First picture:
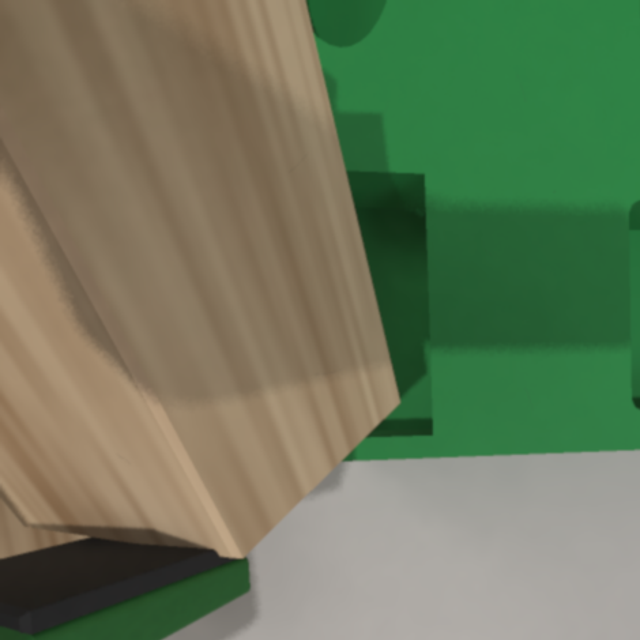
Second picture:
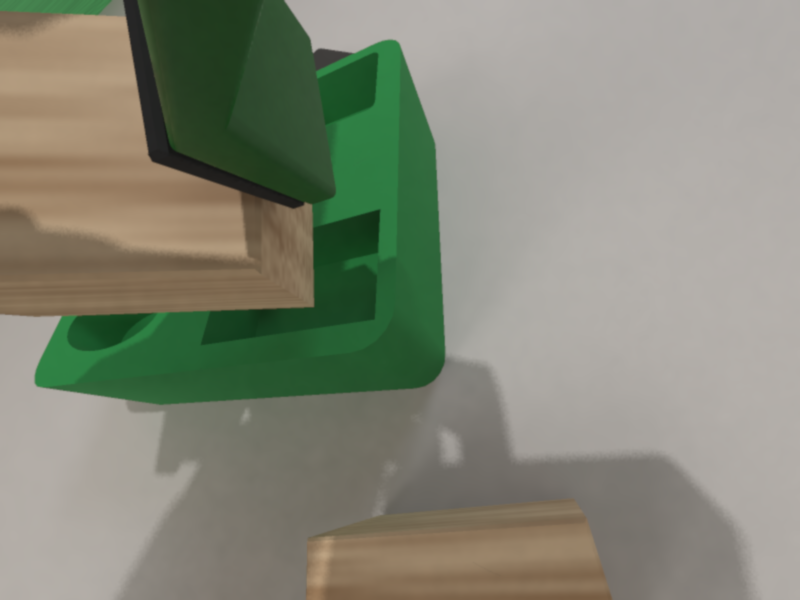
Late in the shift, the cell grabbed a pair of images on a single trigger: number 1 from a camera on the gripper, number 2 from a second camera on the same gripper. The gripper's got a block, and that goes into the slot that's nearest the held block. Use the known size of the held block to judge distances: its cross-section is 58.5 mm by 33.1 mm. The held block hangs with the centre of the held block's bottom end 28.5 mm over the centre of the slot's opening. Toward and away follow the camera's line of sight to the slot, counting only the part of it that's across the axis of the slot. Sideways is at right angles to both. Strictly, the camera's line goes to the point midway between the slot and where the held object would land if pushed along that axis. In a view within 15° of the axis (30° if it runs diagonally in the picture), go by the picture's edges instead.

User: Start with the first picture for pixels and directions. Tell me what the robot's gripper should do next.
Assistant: Tilt the block's rear end 18° to the right and 27° toward the top of the picture, pivoting on its leading end. Move the block 4 mm to the right and 5 mm toward the bottom of the picture. Then push it straight in.
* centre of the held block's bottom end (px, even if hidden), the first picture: (272, 237)
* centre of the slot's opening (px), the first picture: (350, 305)
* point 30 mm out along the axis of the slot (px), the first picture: (294, 270)
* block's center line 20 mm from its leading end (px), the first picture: (158, 263)
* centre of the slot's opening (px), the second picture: (287, 279)
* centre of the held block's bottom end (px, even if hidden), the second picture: (183, 240)
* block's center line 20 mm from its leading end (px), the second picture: (118, 205)
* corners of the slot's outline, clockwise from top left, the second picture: (227, 251), (380, 208), (374, 319), (200, 345)
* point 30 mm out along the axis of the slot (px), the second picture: (199, 218)
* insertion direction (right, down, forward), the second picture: [0.38, 0.40, 0.83]
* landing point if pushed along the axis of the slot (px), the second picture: (270, 293)
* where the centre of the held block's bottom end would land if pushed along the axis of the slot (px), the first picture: (332, 281)
